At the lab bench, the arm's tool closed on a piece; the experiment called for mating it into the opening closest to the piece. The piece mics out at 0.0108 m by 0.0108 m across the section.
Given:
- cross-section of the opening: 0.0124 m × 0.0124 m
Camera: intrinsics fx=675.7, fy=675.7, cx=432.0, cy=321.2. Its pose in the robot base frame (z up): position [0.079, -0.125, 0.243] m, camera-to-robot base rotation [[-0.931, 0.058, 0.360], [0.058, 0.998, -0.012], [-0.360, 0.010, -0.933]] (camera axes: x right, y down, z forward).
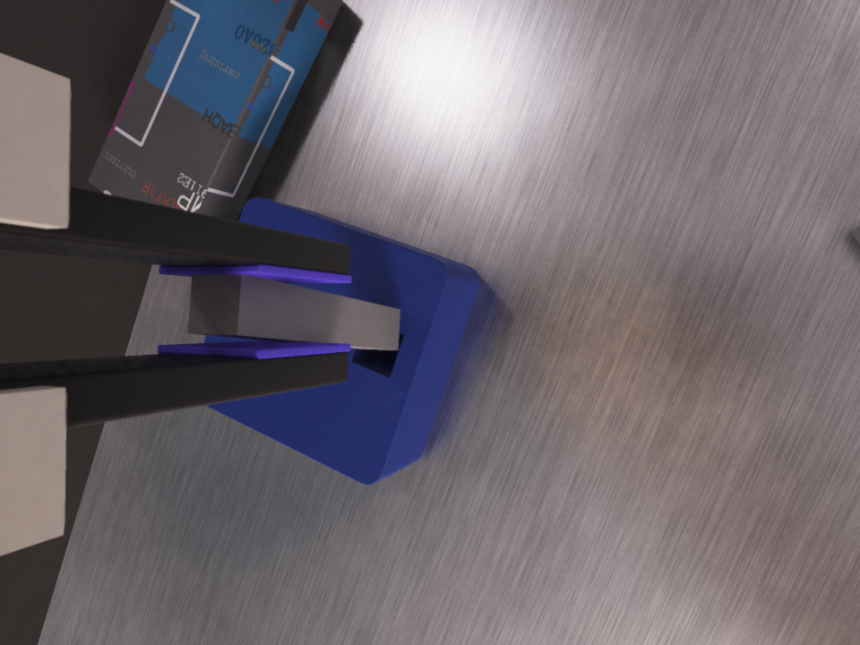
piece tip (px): (380, 329)
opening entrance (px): (376, 348)
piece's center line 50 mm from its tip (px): (269, 312)
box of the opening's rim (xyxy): [350, 318, 403, 377]
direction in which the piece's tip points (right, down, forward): [0.37, 0.08, 0.92]
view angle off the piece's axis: 27 degrees
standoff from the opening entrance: 1.8 mm
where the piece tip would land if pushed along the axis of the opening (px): (383, 329)
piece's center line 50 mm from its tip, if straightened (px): (271, 334)
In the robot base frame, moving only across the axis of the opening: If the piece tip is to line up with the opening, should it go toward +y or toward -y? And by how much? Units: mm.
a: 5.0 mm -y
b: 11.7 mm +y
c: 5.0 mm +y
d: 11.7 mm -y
c
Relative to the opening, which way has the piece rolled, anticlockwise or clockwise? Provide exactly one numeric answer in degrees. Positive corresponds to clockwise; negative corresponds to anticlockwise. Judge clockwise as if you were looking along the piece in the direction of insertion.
-19
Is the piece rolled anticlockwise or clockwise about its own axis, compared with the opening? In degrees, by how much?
anticlockwise, 19 degrees
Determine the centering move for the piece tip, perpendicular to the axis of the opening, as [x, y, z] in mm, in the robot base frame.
[2.4, 5.0, 0.0]
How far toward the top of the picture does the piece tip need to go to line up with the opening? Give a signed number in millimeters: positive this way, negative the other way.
-4.9
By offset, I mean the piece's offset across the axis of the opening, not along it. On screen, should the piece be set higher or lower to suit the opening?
lower
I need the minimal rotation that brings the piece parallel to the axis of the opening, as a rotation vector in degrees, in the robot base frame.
[-5, 0, 0]
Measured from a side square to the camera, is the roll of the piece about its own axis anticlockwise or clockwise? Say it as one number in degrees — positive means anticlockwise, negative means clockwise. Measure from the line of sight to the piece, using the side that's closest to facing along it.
6
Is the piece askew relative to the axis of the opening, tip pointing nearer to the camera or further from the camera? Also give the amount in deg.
0 degrees
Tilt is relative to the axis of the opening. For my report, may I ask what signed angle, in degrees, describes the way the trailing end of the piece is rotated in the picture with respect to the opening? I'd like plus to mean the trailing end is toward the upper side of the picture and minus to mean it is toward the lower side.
+5°
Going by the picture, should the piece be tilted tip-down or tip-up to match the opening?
tip-up
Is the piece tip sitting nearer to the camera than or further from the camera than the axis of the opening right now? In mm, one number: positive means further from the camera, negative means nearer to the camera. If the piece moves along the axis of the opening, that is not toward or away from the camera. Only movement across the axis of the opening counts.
-2.5
